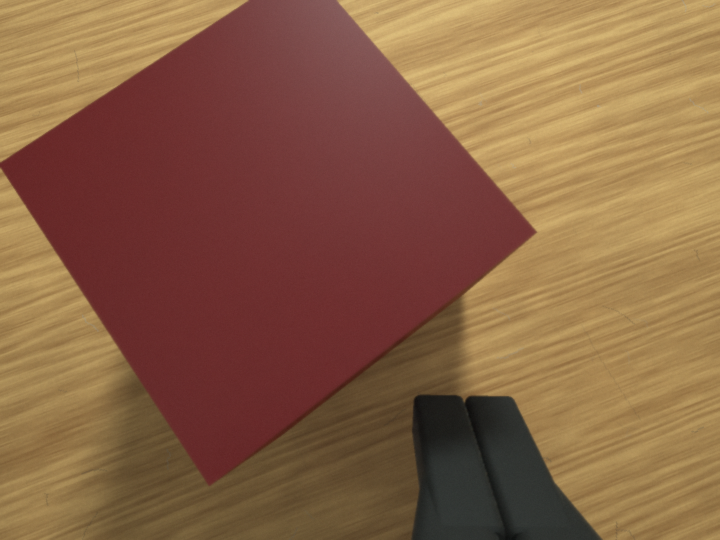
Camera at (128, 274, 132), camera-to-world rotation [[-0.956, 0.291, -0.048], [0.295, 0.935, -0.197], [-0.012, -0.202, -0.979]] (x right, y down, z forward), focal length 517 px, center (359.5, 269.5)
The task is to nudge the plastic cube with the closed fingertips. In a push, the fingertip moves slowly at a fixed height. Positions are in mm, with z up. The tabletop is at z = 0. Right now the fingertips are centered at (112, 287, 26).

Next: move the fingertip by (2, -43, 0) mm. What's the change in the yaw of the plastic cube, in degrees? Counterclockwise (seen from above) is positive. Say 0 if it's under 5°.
29

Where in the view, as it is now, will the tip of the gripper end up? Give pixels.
(388, 220)

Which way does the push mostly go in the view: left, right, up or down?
up

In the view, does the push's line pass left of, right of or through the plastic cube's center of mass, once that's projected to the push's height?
Right of it
